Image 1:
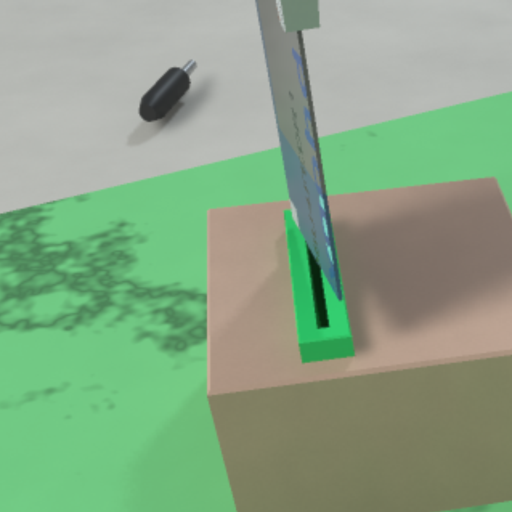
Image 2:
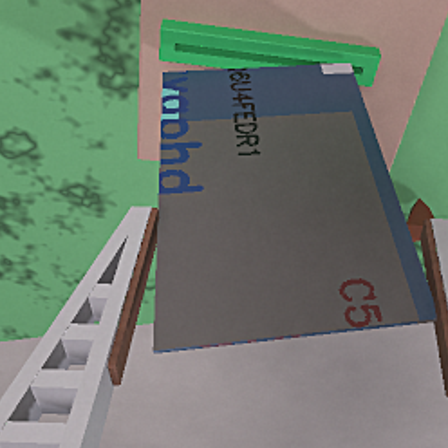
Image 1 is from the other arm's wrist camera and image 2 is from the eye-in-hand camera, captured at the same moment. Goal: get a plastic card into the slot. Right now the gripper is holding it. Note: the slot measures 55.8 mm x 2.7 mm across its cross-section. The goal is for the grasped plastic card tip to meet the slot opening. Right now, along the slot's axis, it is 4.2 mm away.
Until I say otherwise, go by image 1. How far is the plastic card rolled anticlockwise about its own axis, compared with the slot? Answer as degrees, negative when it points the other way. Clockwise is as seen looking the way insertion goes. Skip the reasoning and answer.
8

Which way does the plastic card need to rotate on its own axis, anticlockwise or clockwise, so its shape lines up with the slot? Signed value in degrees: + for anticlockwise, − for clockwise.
-8

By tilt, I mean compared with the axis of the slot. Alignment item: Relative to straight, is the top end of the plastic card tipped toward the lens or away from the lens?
The top end is tipped 6° away from the lens.

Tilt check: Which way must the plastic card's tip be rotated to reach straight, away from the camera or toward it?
The tip must be rotated 6° away from the camera.

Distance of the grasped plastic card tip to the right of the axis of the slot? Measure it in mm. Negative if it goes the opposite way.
0.7

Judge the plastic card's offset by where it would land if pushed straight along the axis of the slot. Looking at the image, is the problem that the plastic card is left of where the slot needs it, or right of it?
It's right of it.

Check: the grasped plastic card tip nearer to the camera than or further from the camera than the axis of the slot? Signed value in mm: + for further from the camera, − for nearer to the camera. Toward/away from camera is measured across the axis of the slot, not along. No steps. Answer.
-3.5

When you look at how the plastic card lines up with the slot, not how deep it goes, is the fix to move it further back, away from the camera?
Yes
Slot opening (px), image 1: (314,266)
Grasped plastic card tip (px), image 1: (316,256)
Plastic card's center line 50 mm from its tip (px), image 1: (276,14)
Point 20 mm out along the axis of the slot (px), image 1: (300,182)
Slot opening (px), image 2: (270,59)
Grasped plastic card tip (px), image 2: (258,68)
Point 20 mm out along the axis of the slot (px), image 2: (271,100)
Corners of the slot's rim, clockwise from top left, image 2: (174,43), (363,67), (361,74), (174,50)
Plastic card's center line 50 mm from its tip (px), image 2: (278,195)
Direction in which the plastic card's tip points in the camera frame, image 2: [-0.15, -0.64, 0.75]
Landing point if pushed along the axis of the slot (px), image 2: (258,59)
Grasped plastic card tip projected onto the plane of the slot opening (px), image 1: (318,273)

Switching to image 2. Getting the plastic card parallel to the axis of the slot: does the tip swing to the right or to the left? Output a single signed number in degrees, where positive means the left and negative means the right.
-6

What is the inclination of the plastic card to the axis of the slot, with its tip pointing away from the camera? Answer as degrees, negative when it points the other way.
-1
